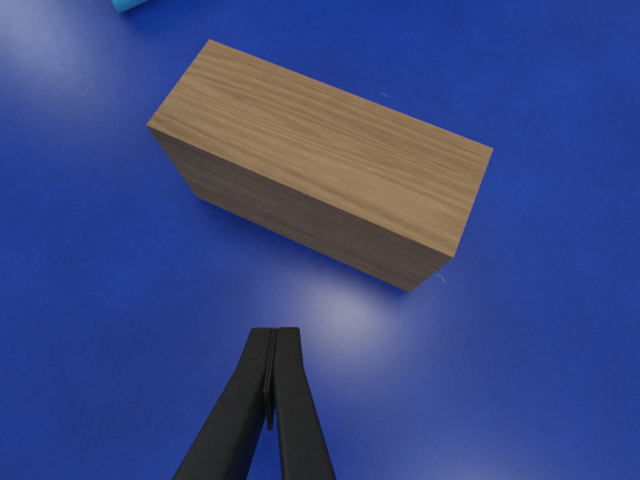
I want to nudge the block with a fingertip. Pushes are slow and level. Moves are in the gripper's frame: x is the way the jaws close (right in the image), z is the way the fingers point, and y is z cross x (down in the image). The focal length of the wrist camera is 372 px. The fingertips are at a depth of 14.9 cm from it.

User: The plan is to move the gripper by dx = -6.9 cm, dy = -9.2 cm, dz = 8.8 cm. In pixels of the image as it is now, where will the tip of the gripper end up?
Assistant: [144, 89]

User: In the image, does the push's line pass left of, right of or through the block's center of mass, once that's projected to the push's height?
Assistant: Left of it

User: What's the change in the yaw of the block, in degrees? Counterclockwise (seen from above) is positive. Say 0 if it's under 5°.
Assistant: -13

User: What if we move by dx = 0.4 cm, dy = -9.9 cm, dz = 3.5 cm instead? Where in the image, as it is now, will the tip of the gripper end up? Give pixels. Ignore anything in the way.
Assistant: [280, 75]

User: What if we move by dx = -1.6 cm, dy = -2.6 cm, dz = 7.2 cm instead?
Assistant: [255, 220]

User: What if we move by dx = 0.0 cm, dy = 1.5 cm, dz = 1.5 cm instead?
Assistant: [281, 351]

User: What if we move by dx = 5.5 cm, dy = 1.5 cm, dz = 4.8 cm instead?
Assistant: [387, 305]
